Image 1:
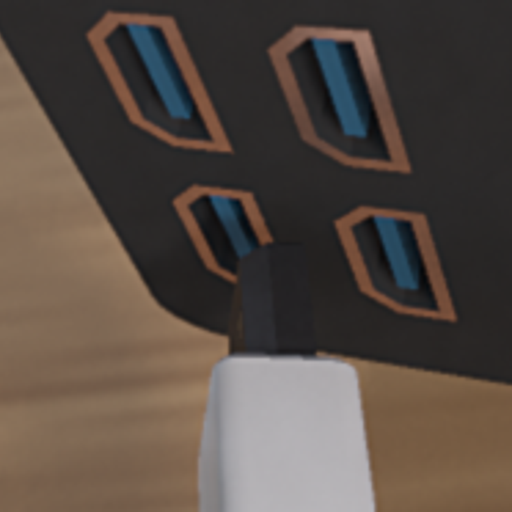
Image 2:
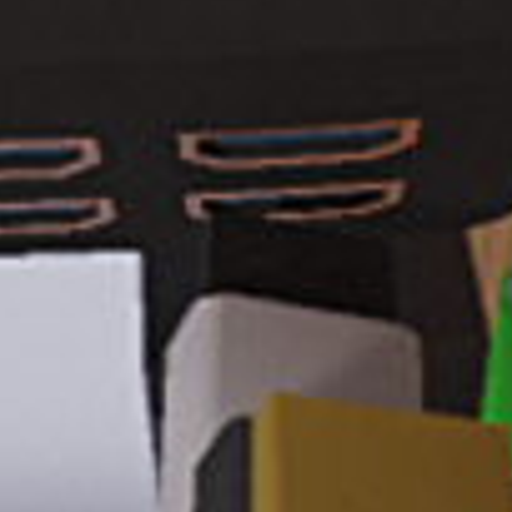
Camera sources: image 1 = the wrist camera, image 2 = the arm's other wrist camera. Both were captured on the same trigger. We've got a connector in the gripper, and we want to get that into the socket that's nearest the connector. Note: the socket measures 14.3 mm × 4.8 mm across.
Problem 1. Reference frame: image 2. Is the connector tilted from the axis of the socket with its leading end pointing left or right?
Right

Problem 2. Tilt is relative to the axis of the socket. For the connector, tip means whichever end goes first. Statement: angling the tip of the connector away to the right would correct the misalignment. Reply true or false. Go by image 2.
false

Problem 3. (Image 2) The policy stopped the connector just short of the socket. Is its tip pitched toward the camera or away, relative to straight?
Its tip is pitched away from the camera.

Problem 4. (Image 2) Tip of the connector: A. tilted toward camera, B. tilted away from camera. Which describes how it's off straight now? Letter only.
B

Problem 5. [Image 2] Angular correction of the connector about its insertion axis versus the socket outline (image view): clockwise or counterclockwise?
counterclockwise

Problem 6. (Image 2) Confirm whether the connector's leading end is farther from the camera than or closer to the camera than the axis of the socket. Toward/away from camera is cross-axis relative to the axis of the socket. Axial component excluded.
Closer

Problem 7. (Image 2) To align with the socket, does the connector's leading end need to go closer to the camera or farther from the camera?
Farther
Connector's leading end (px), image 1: (263, 294)
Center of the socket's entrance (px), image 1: (232, 240)
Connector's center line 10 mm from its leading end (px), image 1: (274, 427)
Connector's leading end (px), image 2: (293, 239)
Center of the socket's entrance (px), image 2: (294, 203)
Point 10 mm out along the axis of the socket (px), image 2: (304, 326)
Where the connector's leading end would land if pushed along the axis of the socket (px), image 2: (289, 189)
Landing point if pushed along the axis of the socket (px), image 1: (273, 243)

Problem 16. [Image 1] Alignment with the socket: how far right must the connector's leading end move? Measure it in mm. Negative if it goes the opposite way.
-3.1

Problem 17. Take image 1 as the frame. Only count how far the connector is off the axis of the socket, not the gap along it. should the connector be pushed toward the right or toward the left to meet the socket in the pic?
toward the left

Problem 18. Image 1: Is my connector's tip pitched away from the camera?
Yes.
